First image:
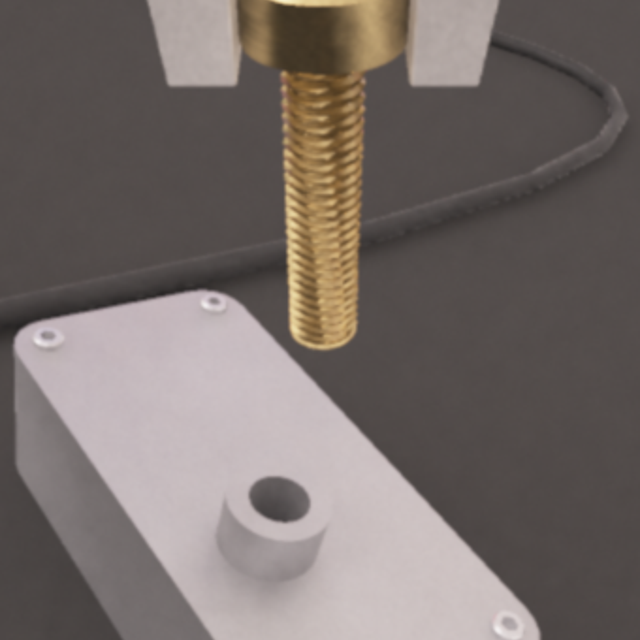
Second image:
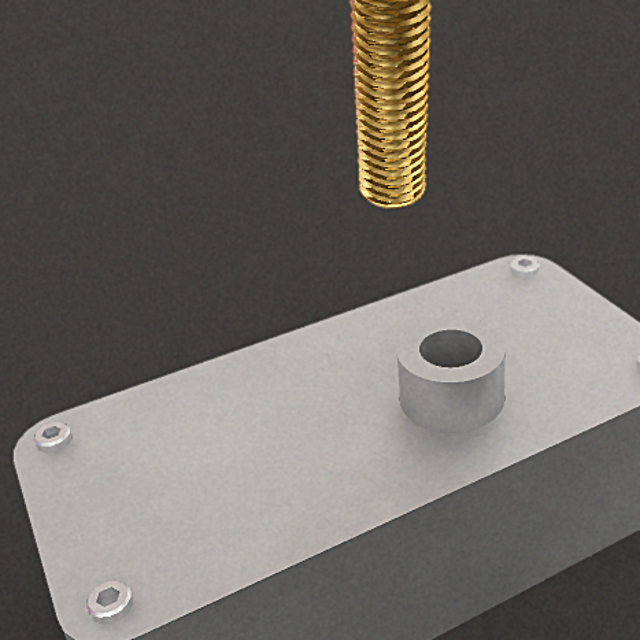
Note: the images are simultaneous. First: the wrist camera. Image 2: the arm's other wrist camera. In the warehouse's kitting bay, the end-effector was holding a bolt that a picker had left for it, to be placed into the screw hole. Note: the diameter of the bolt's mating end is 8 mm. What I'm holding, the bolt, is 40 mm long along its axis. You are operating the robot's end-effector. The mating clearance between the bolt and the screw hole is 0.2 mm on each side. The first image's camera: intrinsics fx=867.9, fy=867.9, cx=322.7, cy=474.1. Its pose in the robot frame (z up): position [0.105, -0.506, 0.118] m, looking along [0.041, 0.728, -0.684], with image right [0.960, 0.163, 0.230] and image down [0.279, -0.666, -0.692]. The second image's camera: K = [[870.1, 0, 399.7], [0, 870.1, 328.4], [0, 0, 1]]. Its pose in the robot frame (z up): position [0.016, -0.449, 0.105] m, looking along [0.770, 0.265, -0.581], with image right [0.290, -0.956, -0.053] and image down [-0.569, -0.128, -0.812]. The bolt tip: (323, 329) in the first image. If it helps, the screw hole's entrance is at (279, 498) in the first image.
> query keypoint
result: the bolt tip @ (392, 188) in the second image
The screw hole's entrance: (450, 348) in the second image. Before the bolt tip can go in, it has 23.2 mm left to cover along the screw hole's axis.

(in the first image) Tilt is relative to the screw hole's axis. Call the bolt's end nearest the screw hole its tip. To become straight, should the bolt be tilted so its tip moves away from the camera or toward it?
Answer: It should be tilted so its tip moves toward the camera.
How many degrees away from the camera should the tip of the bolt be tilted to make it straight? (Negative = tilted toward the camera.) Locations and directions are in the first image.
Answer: -7°
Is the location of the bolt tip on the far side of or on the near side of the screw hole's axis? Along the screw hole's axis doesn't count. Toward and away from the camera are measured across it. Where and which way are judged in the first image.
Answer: far side
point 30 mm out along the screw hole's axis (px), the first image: (333, 313)
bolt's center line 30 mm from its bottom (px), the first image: (323, 80)
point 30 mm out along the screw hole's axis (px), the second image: (445, 135)
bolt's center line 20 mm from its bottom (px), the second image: (391, 35)
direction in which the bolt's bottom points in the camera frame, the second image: [0.00, 0.65, 0.76]
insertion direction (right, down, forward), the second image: [0.05, 0.81, 0.58]
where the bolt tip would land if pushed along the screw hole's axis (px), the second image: (402, 344)
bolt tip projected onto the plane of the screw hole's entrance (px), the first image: (284, 465)
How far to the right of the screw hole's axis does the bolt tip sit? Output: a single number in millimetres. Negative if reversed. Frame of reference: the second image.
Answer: -6.5
